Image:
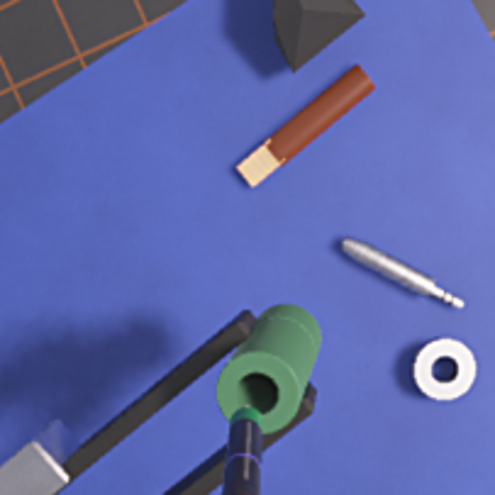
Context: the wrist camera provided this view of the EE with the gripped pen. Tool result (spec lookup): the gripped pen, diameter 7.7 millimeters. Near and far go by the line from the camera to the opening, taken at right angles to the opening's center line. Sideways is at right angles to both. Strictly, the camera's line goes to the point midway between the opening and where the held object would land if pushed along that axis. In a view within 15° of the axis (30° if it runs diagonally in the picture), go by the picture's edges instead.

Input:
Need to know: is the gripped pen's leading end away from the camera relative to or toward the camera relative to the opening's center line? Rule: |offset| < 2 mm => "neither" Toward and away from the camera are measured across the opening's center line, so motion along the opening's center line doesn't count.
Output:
neither
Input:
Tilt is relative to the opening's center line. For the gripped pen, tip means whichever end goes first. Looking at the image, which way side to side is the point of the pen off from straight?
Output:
Left
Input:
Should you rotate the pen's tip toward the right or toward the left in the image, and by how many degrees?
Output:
Toward the right, 7°
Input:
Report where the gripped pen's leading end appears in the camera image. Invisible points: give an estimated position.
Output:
(247, 406)
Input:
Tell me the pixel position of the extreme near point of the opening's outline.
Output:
(267, 374)
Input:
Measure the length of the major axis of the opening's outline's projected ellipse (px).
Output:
45 px
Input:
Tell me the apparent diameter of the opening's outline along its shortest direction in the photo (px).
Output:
42 px
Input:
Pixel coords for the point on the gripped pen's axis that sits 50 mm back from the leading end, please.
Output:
(241, 482)
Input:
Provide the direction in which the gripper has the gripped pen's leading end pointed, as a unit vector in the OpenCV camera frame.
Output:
[0.02, -0.30, 0.95]
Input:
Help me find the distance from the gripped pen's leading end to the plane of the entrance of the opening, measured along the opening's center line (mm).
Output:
15.9 mm
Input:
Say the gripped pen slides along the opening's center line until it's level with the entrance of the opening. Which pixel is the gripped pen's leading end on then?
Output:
(257, 388)
